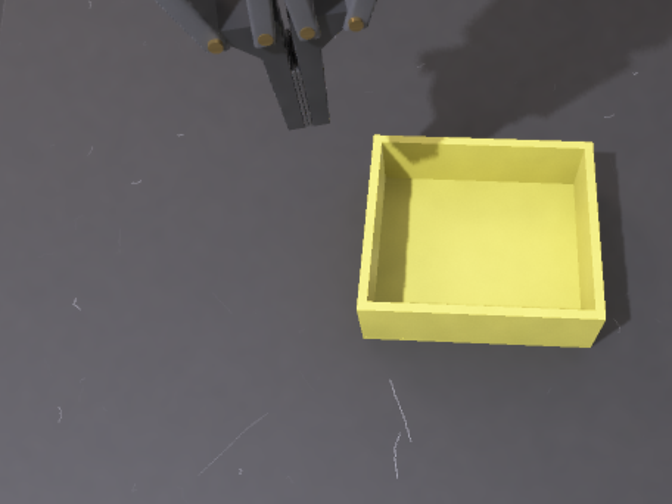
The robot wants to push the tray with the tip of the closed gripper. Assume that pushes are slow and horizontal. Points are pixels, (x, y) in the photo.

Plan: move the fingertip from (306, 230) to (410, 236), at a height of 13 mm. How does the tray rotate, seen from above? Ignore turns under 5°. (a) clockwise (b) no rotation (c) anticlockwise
b

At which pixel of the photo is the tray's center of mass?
(479, 244)
